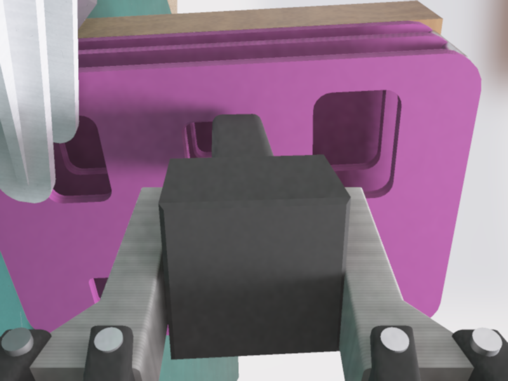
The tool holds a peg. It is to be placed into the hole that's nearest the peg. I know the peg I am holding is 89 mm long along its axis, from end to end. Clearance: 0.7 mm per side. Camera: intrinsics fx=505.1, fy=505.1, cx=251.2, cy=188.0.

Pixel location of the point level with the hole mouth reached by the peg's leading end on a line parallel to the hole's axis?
(238, 138)

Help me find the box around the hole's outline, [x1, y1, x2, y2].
[182, 121, 238, 186]

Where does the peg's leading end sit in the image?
(237, 148)

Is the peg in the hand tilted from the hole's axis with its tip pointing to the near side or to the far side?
Far side

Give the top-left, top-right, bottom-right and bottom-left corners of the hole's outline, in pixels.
(182, 124), (233, 121), (238, 184), (191, 186)

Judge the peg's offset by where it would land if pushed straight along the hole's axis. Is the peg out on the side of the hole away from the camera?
No

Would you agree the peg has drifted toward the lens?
Yes

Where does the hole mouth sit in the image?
(211, 155)

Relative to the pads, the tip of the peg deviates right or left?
Left

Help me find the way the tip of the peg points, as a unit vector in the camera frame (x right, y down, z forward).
[-0.07, -0.37, 0.93]

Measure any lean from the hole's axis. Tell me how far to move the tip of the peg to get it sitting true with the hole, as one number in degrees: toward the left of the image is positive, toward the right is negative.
-3°

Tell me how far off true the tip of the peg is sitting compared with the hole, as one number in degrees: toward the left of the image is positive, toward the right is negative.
3°

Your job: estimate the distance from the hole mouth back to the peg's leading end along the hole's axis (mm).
8.4

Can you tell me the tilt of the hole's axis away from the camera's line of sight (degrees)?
28

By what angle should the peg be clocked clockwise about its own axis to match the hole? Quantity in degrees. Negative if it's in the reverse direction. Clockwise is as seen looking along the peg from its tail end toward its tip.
-3

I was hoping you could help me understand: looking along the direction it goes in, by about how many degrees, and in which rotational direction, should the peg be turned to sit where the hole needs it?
3° counterclockwise

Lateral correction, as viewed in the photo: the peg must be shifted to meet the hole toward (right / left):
Left

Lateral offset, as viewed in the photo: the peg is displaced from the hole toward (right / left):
Right
